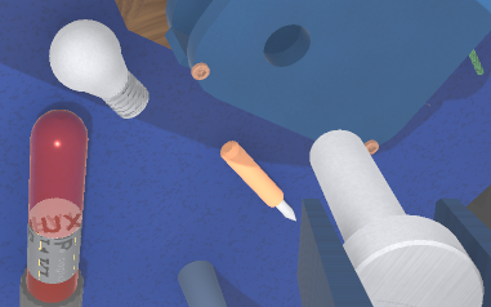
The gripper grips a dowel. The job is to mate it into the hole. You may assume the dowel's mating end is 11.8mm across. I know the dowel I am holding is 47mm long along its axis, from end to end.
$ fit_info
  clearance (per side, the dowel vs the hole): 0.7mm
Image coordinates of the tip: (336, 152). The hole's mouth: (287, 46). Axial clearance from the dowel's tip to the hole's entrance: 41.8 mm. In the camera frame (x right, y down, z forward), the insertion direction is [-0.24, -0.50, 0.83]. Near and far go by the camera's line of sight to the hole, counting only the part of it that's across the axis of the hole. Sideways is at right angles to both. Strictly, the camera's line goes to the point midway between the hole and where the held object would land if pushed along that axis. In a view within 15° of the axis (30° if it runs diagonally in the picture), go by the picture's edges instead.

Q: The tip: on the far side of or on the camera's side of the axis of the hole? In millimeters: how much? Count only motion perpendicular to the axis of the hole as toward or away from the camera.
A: Camera's side, 5 mm
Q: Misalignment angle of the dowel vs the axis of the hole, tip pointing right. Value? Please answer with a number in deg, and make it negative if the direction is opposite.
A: +4
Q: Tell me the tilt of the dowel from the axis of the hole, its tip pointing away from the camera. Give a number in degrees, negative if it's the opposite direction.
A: +19
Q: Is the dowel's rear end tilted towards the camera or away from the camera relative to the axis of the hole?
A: Towards
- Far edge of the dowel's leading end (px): (347, 168)
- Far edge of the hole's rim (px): (297, 61)
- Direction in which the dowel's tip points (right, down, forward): [0.00, -0.29, 0.96]
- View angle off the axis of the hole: 42°
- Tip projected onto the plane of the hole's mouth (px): (261, 44)
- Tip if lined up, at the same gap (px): (366, 152)
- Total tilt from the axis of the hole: 20°
